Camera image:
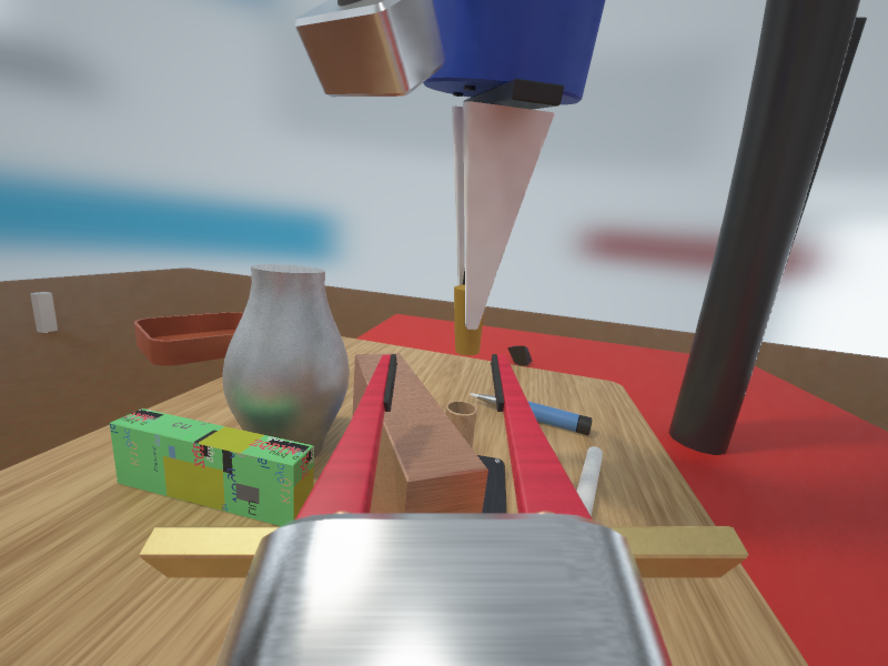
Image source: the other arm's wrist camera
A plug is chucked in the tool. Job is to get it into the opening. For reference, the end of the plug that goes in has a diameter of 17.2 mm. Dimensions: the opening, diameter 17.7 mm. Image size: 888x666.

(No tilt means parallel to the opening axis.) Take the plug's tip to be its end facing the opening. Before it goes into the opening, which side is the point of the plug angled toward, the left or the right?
It's angled toward the right.
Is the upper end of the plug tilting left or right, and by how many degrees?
Left, 4.7 degrees
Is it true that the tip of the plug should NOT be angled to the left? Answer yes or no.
no
